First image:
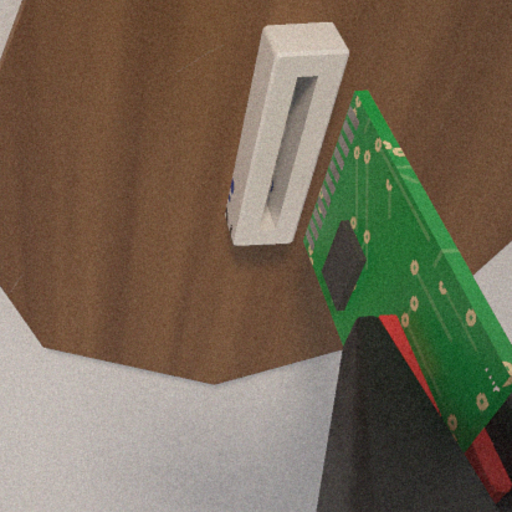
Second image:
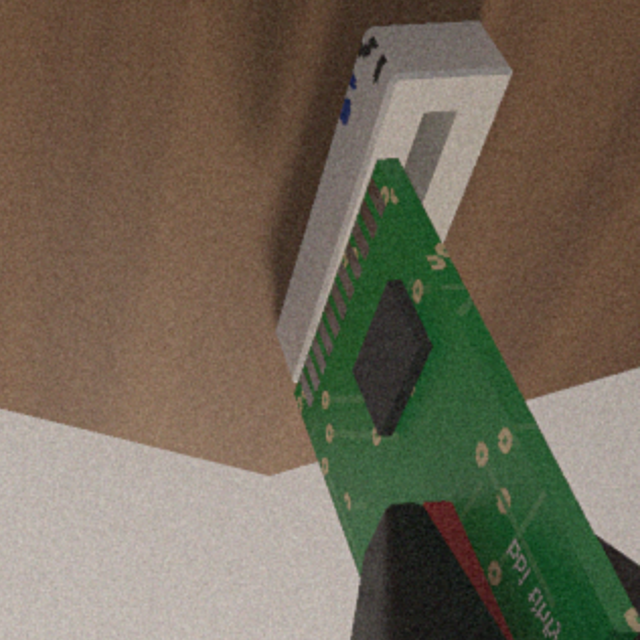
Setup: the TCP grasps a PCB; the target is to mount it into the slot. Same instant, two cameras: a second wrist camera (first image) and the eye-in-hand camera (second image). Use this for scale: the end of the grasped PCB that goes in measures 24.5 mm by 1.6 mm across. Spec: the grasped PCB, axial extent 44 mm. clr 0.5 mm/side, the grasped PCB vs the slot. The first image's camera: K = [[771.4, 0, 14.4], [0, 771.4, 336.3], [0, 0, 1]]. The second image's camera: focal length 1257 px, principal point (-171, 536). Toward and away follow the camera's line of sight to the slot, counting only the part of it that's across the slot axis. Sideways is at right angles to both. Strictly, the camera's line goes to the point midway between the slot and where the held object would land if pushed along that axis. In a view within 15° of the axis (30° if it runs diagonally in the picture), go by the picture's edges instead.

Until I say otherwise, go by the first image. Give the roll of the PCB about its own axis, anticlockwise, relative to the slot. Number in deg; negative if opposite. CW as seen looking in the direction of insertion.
-1

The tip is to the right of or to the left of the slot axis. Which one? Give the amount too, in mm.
5 mm right

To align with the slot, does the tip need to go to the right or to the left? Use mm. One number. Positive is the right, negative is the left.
-5

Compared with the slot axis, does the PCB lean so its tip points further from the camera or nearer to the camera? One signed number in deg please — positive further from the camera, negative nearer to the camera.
0

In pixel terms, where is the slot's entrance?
(285, 160)

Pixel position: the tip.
(332, 171)

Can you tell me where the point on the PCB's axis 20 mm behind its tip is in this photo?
(380, 278)

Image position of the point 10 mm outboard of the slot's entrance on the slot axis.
(304, 207)

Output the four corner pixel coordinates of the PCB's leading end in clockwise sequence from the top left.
(354, 89), (367, 89), (313, 239), (302, 239)

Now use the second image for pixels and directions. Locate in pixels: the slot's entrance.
(391, 246)

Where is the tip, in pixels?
(340, 284)

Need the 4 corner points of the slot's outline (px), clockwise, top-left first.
(423, 112), (457, 110), (364, 357), (335, 359)

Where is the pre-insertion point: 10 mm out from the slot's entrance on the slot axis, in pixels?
(429, 325)

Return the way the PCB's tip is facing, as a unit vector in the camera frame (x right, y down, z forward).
[-0.02, -0.77, 0.63]

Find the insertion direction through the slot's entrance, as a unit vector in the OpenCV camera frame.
[-0.02, -0.77, 0.63]

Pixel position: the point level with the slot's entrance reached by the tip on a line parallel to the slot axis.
(328, 256)

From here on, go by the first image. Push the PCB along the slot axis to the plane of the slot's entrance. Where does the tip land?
(324, 154)
